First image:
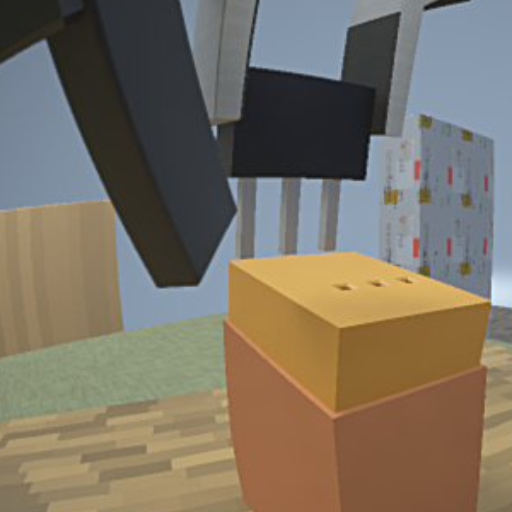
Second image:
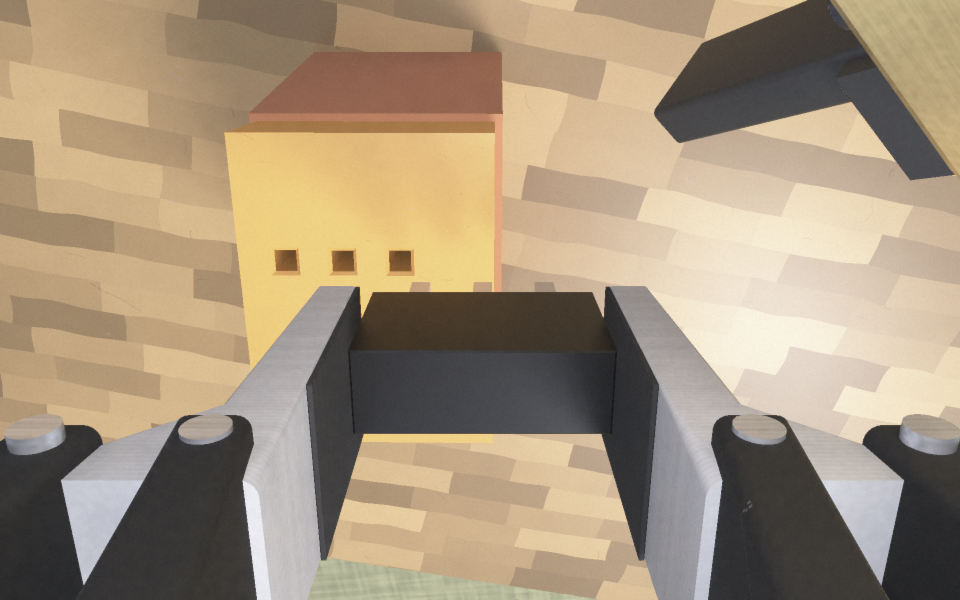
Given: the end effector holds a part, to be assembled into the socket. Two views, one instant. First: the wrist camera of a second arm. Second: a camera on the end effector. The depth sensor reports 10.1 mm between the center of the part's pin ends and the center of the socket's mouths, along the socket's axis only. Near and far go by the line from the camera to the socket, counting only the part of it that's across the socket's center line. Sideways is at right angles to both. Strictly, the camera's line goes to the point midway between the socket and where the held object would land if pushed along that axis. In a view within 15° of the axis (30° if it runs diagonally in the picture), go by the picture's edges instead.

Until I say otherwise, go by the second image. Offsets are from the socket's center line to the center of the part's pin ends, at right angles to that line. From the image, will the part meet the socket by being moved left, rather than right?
Yes
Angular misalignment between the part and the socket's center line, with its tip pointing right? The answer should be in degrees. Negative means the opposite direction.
-1
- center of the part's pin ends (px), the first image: (287, 253)
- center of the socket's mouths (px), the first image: (378, 283)
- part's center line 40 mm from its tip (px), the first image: (299, 97)
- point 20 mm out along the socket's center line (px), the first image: (385, 217)
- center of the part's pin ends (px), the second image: (482, 290)
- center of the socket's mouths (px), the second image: (342, 261)
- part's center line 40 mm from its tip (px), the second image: (482, 378)
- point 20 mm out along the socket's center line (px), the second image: (320, 292)
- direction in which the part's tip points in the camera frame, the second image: [0.00, -0.33, 0.94]
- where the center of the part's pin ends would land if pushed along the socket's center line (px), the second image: (483, 275)
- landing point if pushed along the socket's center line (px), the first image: (285, 290)
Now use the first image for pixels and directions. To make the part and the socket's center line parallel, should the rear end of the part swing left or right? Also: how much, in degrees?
right, 1°
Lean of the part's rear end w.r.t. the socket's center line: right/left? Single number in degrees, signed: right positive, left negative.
-1
